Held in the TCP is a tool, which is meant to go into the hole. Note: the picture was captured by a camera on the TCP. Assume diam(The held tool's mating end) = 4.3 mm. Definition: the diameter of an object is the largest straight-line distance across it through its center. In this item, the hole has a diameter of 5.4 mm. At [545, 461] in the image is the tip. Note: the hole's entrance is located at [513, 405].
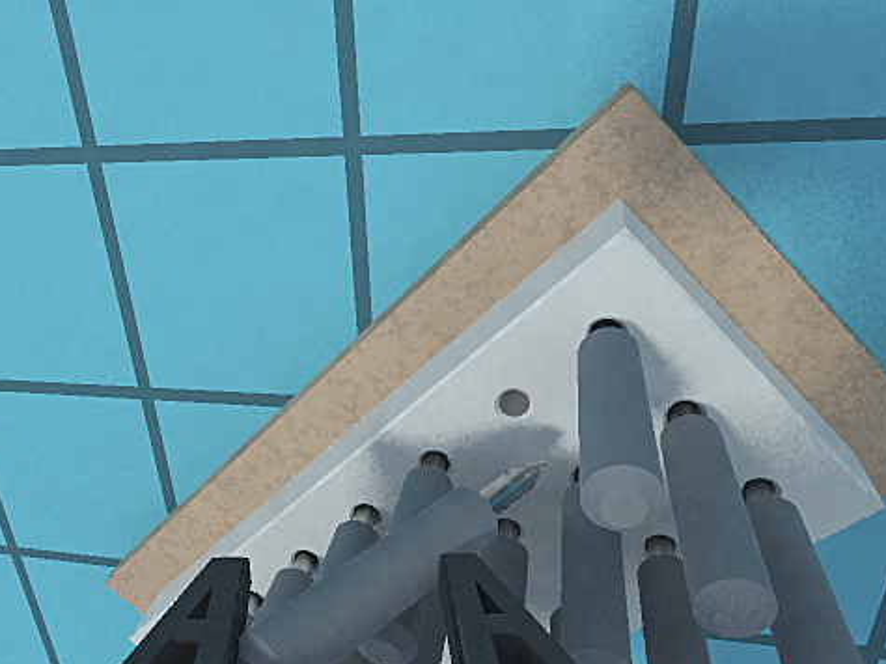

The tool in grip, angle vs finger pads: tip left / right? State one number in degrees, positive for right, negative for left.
45

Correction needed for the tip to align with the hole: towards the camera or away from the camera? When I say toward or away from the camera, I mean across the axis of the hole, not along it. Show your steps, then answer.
Tip at [545, 461], hole at [513, 405]
Gap along the axis ≈ 14.8 mm
Pushed straight in, it lands at [547, 415]
Its miss has a component of 7.5 px away from the camera
Scale that way ≈ 5.09 px/mm
Offset = 7.5 / 5.09 = 1.5 mm
=> towards

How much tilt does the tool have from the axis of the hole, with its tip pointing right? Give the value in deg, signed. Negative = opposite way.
30

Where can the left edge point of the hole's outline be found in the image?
[498, 404]

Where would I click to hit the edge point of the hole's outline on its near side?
[514, 391]

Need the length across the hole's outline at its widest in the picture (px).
32 px

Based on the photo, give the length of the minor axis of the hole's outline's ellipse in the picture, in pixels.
27 px

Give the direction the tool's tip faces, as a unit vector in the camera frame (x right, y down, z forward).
[0.70, -0.37, 0.61]

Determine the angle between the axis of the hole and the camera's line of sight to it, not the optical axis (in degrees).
29 degrees

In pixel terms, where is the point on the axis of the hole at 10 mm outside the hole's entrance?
[510, 434]
